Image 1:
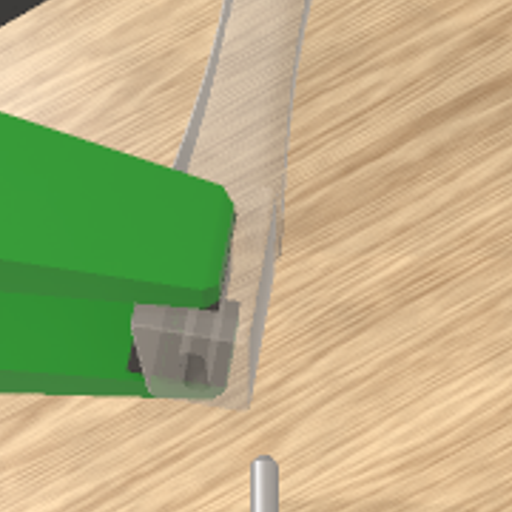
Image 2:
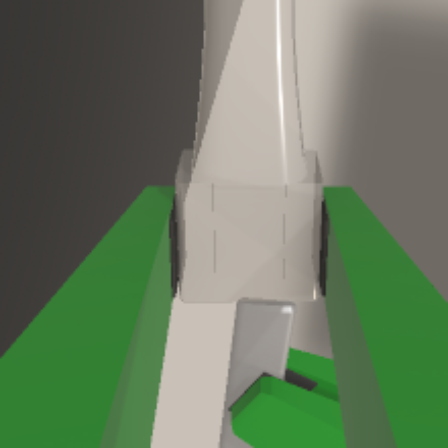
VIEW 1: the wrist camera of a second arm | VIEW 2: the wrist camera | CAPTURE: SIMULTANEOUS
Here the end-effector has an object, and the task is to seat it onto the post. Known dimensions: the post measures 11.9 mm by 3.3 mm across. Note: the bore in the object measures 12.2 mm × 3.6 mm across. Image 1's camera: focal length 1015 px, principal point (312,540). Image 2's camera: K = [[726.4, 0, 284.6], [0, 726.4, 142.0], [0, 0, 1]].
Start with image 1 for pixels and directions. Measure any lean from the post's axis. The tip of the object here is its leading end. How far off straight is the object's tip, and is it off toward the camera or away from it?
5.4°, toward the camera

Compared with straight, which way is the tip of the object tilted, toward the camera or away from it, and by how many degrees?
Toward the camera, 5.4°

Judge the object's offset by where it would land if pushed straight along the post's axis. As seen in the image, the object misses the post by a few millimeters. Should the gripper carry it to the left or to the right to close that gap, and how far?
To the right, 9.1 mm

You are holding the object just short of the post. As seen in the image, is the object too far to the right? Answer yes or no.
No

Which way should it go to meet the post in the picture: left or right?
Right

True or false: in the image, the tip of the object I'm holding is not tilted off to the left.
False

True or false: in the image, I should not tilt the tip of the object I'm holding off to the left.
True

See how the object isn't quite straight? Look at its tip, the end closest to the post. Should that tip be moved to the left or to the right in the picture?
Right

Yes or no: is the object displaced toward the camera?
No

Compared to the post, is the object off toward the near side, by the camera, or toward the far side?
Toward the far side, 5.2 mm.
